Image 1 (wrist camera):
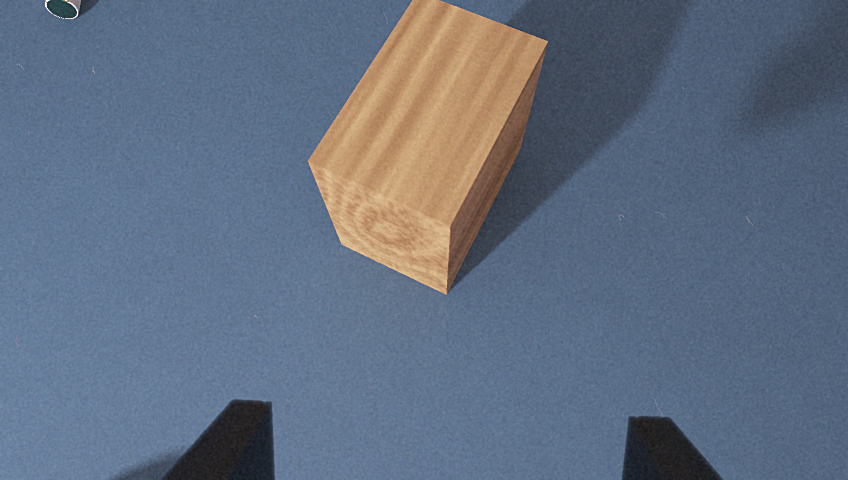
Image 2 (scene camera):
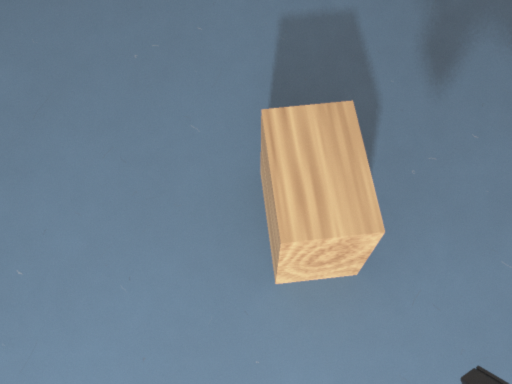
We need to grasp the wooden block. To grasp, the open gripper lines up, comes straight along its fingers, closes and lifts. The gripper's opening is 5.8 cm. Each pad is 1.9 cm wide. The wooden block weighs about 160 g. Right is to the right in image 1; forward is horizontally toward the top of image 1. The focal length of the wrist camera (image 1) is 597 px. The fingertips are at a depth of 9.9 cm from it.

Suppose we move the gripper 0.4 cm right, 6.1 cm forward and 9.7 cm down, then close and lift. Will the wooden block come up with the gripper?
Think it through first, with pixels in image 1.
Open fingertips: (369, 280) and (532, 285)
Their height above the table: 3.0 cm
Way in: clear.
The fingers overlap it by 0.4 cm from their tips.
They meet a corner or a slope.
That's too steep for friction to hold.
Answer: No.

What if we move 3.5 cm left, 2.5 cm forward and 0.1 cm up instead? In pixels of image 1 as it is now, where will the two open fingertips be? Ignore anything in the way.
(94, 304) and (410, 315)

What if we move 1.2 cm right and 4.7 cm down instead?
(373, 459) and (616, 470)
